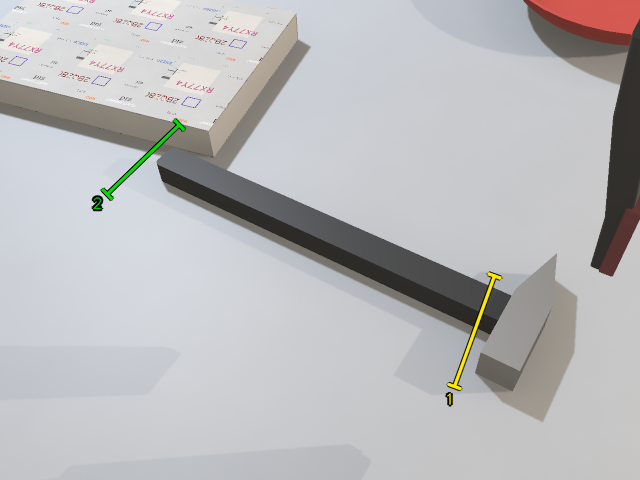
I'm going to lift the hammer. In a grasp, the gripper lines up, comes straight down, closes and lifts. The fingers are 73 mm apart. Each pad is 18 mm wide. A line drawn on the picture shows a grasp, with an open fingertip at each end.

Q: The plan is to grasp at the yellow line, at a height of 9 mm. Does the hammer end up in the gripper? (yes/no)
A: yes
